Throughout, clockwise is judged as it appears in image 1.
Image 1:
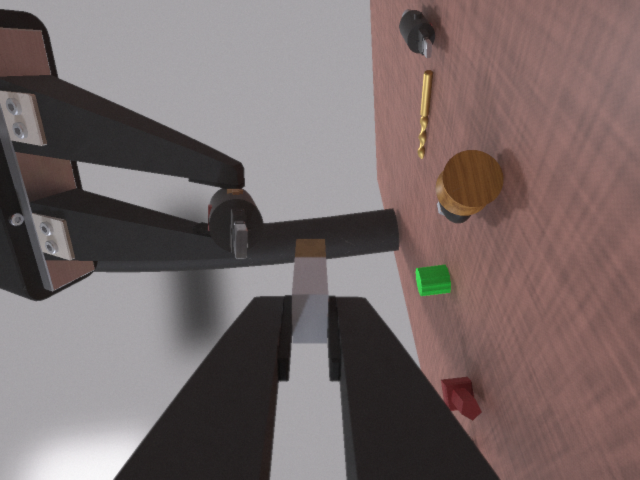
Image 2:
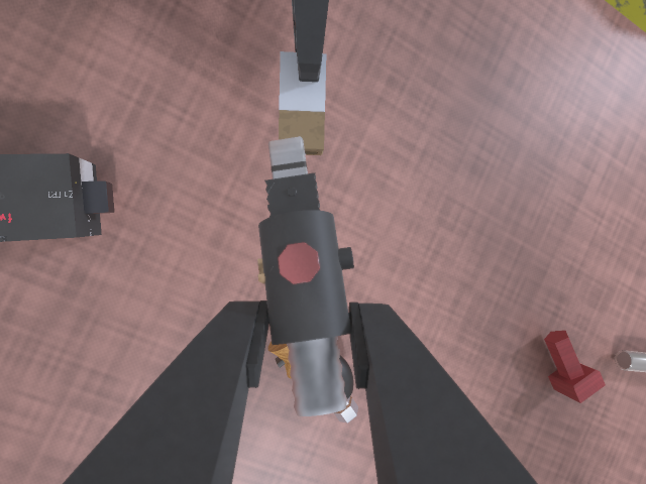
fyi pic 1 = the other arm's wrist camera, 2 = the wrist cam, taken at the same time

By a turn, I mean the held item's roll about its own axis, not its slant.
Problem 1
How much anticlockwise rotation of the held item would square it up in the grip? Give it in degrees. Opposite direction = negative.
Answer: 4
